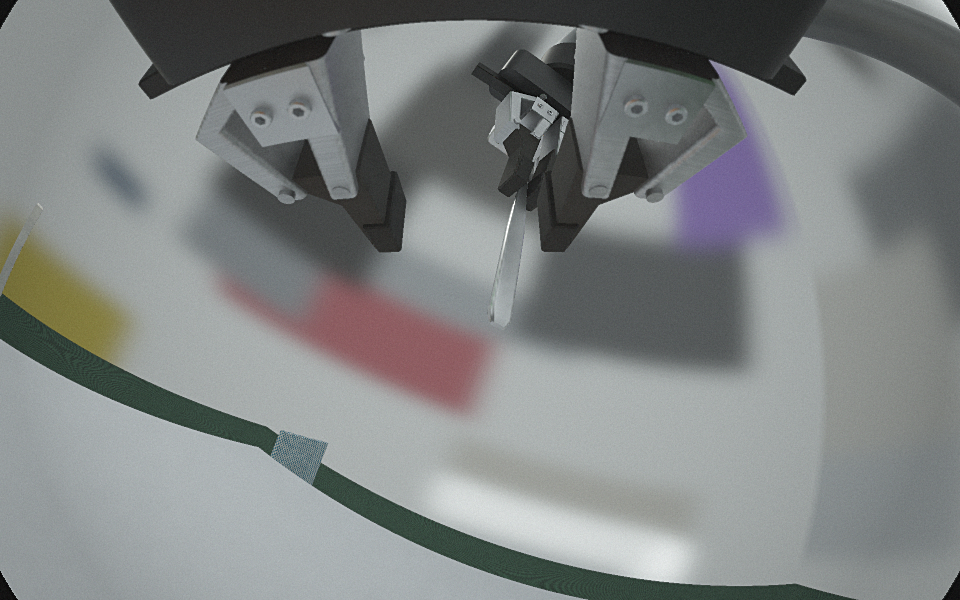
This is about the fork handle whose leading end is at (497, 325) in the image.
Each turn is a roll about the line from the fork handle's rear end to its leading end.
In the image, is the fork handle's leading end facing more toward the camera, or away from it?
toward

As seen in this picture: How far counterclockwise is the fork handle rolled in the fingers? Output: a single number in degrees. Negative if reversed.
0
